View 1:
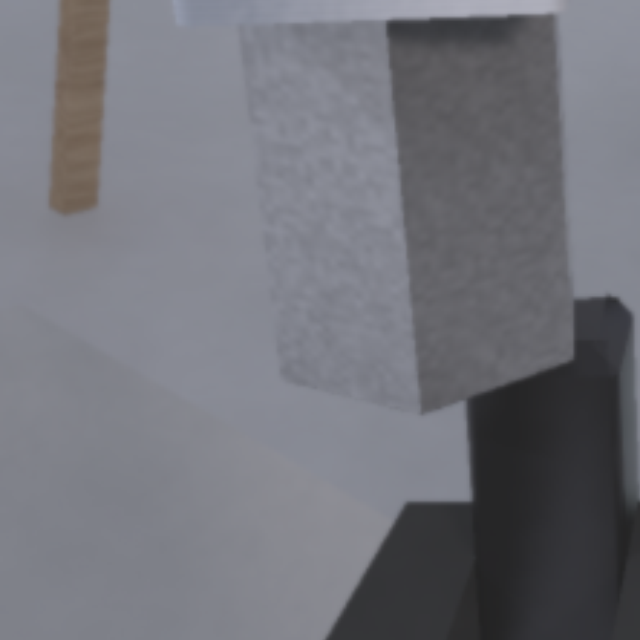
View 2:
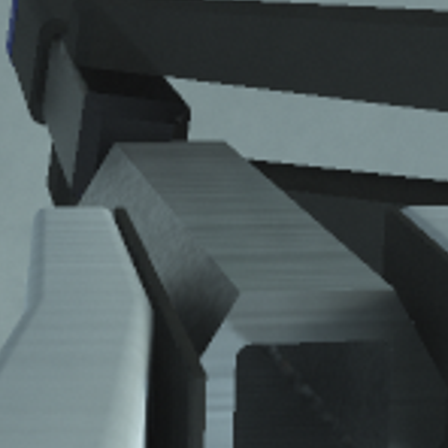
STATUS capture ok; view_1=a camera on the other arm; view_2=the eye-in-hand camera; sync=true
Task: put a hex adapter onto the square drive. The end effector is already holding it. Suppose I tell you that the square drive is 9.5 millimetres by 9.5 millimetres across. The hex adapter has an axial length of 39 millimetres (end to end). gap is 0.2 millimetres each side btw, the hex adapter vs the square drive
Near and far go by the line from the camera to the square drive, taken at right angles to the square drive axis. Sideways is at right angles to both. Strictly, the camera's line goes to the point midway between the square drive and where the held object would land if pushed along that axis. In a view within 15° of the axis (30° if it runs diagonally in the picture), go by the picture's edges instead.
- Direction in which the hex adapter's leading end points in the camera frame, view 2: [-0.08, -0.17, 0.98]
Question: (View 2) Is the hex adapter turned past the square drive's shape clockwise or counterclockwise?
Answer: counterclockwise
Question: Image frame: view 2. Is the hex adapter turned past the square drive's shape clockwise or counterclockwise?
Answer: counterclockwise
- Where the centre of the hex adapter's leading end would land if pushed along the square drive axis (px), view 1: (436, 345)
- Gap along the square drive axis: 0.8 mm
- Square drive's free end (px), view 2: (133, 155)
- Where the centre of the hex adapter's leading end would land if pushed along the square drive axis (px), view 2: (165, 230)
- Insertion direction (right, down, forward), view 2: [-0.01, -0.16, 0.99]
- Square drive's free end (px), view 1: (550, 318)
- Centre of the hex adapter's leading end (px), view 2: (166, 233)
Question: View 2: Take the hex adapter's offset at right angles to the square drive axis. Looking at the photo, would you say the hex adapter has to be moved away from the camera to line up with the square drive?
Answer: No
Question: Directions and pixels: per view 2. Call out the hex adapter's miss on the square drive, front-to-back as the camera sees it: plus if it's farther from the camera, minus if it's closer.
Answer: +7.3 mm
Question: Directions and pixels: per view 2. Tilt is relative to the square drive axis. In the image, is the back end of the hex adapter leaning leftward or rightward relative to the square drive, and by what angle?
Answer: Rightward, 3°
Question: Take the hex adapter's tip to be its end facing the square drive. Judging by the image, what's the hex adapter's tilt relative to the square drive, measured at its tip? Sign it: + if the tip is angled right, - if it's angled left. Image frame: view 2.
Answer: -3°
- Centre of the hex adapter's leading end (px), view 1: (435, 332)
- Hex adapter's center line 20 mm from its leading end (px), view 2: (229, 312)
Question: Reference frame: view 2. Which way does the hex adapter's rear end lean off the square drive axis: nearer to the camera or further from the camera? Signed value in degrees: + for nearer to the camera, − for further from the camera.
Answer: -2
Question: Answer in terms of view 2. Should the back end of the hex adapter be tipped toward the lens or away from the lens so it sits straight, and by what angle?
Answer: Toward the lens, 2°
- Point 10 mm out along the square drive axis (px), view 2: (150, 184)
